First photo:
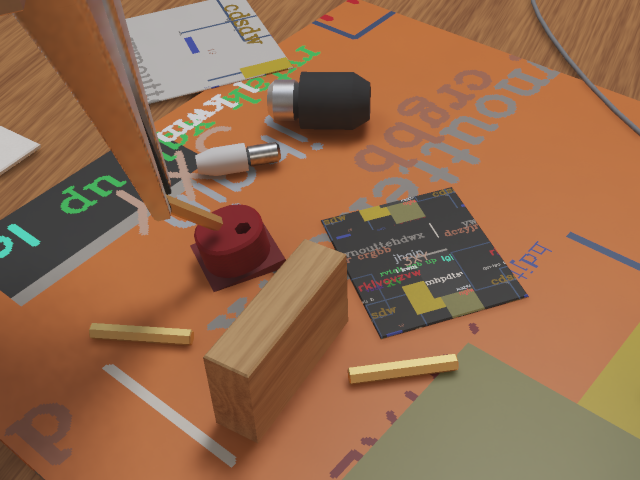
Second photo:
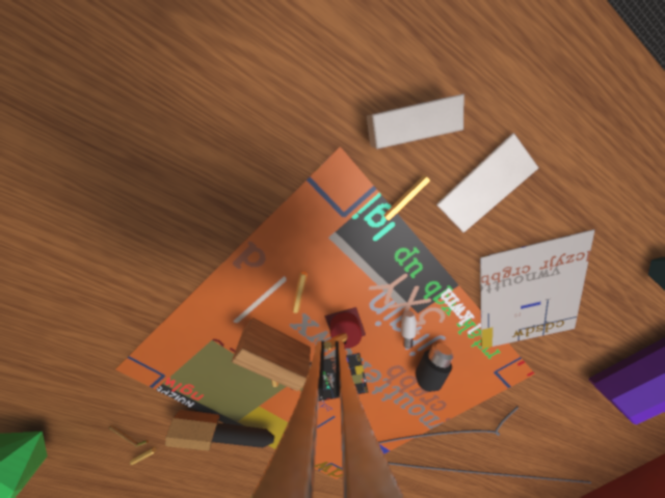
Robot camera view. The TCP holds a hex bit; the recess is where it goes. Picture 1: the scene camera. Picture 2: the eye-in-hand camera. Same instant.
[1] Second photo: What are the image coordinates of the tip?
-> (344, 336)
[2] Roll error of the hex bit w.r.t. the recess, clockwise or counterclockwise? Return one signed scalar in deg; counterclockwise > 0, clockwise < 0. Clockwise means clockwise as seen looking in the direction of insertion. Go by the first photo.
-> -18
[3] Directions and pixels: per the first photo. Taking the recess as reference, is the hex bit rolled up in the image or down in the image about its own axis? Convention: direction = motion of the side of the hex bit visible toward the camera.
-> Down
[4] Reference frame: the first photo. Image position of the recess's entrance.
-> (242, 228)
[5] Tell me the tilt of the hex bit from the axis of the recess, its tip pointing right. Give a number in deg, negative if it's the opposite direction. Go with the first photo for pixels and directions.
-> 29
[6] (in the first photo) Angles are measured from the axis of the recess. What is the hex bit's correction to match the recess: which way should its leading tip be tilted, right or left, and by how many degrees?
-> Left, 29 degrees
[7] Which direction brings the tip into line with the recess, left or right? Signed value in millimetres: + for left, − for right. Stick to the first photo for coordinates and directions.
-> -7.9
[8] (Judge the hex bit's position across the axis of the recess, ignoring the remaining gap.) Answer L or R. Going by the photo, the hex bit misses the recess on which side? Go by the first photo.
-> L
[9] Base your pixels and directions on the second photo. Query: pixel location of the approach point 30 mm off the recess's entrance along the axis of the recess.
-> (345, 370)
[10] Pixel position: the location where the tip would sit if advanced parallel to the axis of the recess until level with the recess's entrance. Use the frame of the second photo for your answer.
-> (344, 333)
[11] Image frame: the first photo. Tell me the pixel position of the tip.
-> (217, 223)
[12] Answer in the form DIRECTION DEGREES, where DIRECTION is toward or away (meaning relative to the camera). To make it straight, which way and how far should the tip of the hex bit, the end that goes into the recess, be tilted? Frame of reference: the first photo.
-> toward 17
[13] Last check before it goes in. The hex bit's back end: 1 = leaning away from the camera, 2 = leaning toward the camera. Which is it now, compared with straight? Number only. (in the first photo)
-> 2
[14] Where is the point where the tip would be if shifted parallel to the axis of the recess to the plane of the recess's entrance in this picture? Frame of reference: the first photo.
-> (220, 232)
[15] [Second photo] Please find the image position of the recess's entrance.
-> (343, 341)
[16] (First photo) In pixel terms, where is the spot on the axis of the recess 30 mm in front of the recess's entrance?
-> (221, 166)
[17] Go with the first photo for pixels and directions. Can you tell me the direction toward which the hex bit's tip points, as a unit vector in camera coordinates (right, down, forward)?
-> [0.53, 0.23, 0.82]
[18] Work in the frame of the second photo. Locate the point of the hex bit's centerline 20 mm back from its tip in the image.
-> (335, 341)
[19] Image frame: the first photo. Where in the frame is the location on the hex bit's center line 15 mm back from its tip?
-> (190, 213)
